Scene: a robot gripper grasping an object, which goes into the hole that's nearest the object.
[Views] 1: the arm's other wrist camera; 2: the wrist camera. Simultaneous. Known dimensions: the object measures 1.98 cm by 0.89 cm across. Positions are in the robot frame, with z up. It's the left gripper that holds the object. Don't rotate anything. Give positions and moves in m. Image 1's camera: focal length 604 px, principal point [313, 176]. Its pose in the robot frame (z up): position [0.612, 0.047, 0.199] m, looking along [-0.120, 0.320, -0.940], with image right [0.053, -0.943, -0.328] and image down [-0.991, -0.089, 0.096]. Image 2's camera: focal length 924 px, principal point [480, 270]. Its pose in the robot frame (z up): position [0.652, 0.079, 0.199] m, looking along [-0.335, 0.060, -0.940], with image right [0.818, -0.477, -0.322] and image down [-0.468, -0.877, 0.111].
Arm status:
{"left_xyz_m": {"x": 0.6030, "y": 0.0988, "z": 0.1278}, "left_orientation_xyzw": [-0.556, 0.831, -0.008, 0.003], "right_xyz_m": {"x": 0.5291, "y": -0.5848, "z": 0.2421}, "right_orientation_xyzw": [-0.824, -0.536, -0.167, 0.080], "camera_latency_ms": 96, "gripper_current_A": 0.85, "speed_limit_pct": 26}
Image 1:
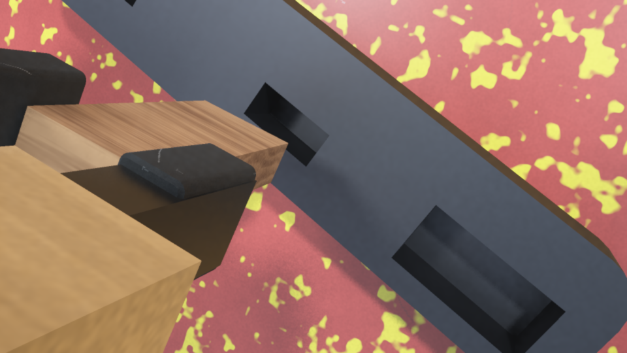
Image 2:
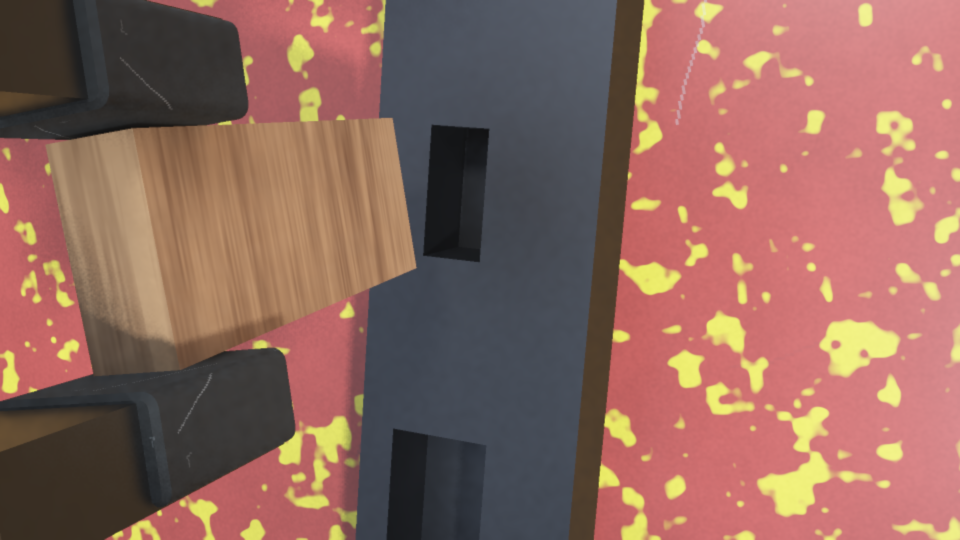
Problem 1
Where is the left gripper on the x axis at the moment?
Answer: 0.6030
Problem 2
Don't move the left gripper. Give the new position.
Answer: {"x": 0.6030, "y": 0.0988, "z": 0.1278}
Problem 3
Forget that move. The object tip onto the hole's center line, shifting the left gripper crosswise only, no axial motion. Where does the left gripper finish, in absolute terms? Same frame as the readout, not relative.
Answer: {"x": 0.6063, "y": 0.0968, "z": 0.1278}
